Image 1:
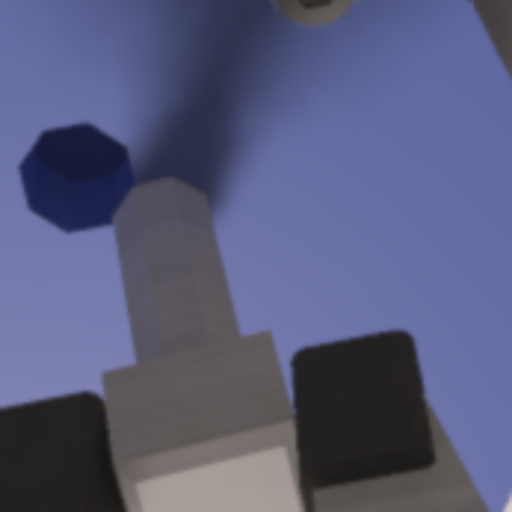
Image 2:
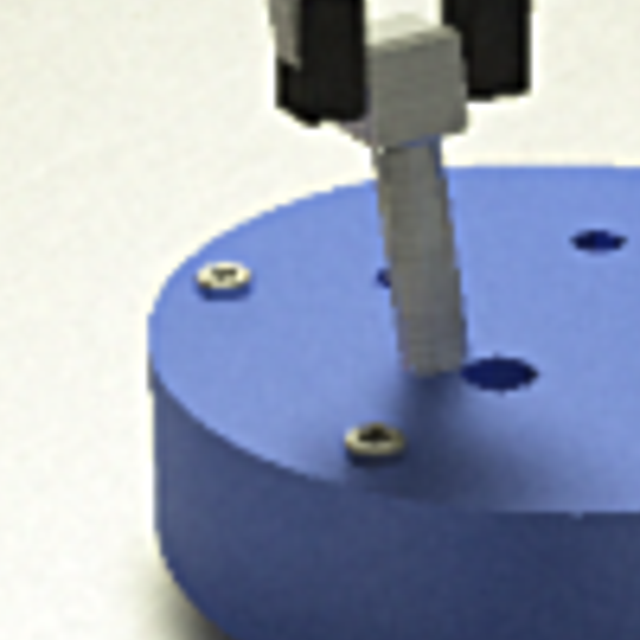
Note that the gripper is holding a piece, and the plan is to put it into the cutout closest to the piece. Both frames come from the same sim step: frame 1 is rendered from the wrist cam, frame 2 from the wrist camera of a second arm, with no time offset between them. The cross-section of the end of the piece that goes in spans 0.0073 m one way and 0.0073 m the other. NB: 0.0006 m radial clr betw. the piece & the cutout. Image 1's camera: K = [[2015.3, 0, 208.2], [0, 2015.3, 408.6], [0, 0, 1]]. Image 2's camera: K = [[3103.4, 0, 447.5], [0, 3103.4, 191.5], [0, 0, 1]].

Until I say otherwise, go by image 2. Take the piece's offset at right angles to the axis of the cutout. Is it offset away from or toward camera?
Away
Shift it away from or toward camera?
Toward
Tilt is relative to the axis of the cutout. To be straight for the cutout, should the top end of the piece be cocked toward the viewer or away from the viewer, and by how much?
Toward the viewer, 5.5°
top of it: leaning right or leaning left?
left
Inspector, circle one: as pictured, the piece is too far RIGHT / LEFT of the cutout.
Left
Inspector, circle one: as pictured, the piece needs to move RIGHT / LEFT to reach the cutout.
Right
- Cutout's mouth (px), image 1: [77, 178]
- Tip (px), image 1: [163, 223]
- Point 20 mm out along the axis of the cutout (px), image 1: [64, 279]
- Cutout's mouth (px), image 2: [499, 374]
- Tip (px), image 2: [435, 360]
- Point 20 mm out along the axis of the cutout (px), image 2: [500, 209]
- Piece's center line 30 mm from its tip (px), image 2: [400, 105]
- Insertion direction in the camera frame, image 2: [0.00, 0.92, 0.39]
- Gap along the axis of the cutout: 0.0008 m
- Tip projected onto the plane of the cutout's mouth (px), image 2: [435, 367]
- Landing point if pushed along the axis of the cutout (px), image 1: [163, 219]
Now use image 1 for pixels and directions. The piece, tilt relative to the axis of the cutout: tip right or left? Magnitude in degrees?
Left, 6.3°
